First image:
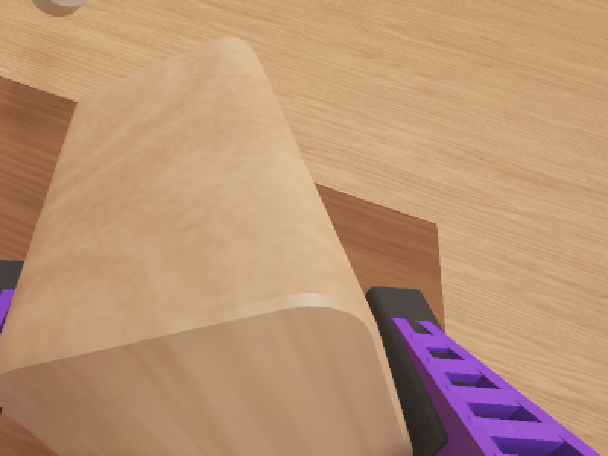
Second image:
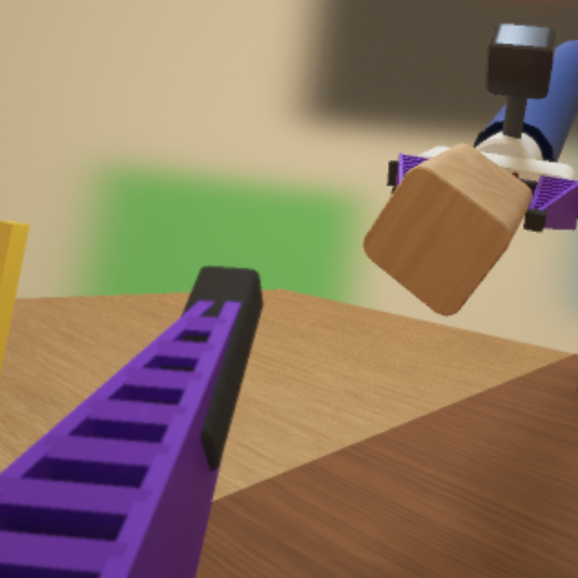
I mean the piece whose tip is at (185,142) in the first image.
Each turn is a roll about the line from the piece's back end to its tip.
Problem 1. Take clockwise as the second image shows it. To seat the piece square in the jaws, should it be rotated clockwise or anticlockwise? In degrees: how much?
27.6 degrees anticlockwise
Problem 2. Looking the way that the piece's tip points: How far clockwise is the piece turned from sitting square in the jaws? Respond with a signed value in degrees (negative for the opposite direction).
-27.6
